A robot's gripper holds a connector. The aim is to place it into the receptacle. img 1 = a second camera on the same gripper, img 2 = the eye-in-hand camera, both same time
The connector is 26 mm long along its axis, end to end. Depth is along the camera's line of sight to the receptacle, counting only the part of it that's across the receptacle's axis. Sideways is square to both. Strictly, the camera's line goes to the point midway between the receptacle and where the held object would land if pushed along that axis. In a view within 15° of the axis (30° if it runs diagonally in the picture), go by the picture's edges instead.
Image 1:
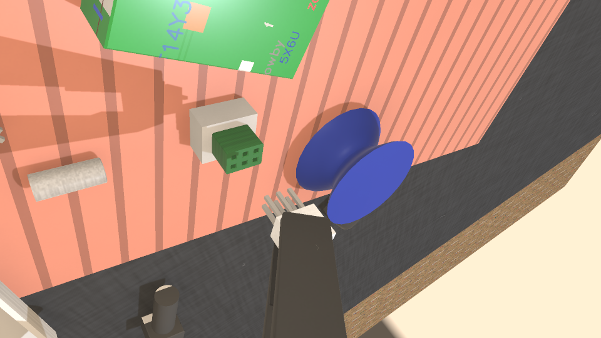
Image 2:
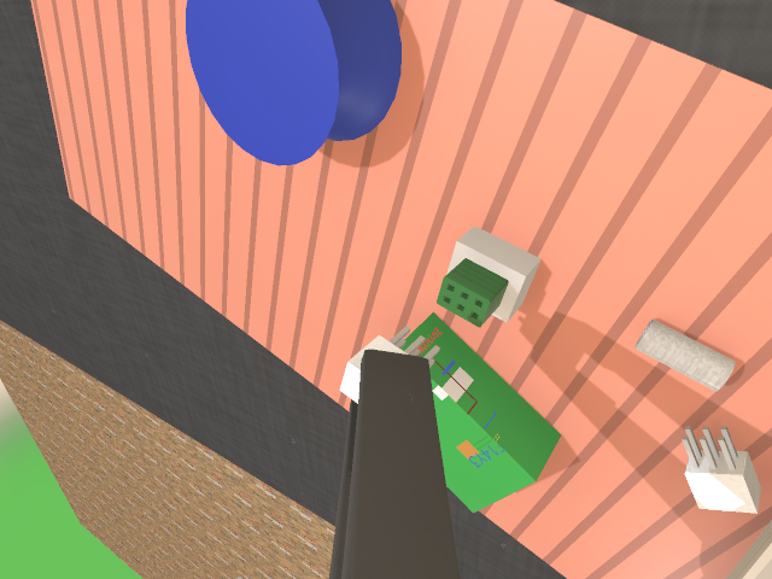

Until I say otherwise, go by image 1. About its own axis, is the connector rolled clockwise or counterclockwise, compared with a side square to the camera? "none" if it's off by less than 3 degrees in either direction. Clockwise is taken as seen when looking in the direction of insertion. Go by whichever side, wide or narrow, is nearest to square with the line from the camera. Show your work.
Across its leading end, its midline runs from (263, 201) to (289, 193)
Square to the camera, that would run from (263, 206) to (289, 188)
So it's rolled about 32° clockwise
Final answer: Clockwise
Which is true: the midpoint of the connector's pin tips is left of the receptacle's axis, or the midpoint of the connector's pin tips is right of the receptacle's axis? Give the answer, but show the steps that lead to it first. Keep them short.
Leading end at (276, 197), receptacle at (244, 158)
Gap along the axis ≈ 24.5 mm
Pushed straight in, it lands at (245, 157)
Its miss has a component of 1.8 px right
Scale that way ≈ 2.44 px/mm
Offset = 1.8 / 2.44 = 0.7 mm
Final answer: Right
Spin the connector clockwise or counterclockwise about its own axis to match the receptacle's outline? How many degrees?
3 degrees counterclockwise
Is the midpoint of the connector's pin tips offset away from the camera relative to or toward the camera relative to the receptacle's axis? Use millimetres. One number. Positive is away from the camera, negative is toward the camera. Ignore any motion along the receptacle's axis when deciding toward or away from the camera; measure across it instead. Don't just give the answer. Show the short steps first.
Image 1: leading end at (276, 197), receptacle at (244, 158)
Image 2: leading end at (419, 344), receptacle at (462, 302)
Let g be the gap along the axis, d the offset away from image 1's camera, and s the offset to the right in image 1
s ≈ 0.7 mm
In image 1 it looks 18.6 mm out along the axis: 0.78 g + 0.63 d = 18.6
In image 2 it looks 17.1 mm out along the axis: 0.67 g - 0.48 d + 0.57 s = 17.1
Solving: g = 24.4 mm, d = -0.7 mm
Final answer: -0.7
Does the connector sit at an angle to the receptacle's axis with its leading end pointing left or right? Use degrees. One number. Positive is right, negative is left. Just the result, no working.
2
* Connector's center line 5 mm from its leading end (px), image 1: (283, 206)
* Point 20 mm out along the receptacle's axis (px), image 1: (269, 191)
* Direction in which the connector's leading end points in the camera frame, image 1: [-0.53, -0.68, 0.51]
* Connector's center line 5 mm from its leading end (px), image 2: (410, 353)
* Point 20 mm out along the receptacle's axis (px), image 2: (429, 335)
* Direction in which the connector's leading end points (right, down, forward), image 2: [0.55, -0.41, 0.72]
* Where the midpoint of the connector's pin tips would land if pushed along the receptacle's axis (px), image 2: (460, 303)
